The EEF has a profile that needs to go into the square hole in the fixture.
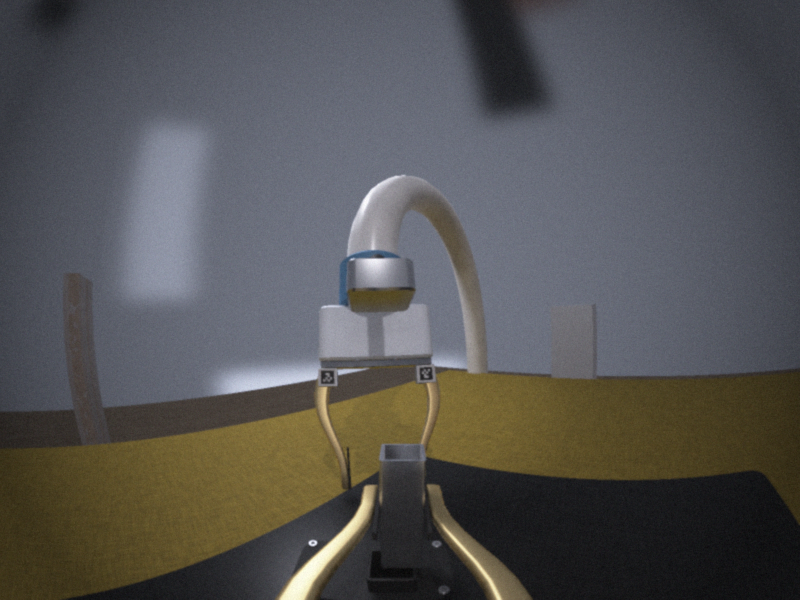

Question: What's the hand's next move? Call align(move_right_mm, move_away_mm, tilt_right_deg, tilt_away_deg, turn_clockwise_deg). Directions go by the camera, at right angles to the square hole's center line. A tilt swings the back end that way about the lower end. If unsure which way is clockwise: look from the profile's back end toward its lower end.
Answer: align(-5.3, -4.7, -4, -3, 0)
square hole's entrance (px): [391, 564]
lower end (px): [401, 556]
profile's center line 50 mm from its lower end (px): [402, 479]
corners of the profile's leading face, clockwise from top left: [382, 544], [419, 544], [421, 568], [380, 567]
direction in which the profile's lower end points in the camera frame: [-0.01, 1.00, -0.08]
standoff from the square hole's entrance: 1.2 mm
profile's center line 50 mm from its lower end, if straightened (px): [395, 482]
